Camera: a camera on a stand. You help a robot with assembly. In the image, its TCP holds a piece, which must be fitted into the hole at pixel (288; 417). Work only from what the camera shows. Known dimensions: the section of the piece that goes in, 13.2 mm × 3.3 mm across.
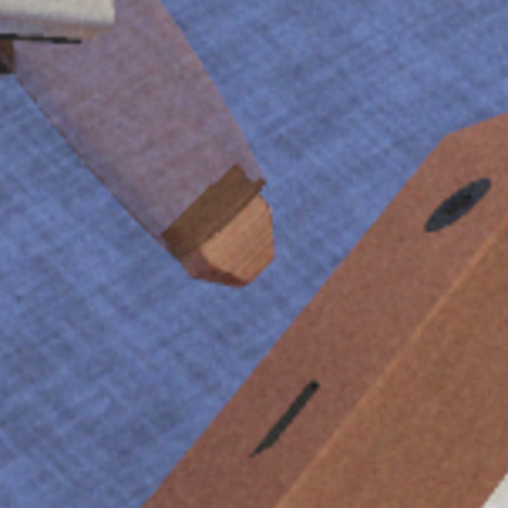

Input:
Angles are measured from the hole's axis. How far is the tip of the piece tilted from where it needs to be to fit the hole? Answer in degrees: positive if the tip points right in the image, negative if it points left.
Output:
-2°

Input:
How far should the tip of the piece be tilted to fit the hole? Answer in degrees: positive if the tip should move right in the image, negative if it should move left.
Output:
+2°

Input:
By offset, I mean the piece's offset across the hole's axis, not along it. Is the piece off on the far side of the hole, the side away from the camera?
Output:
Yes

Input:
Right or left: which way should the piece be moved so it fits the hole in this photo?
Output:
left

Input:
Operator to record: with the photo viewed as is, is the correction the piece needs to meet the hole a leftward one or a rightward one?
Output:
Leftward
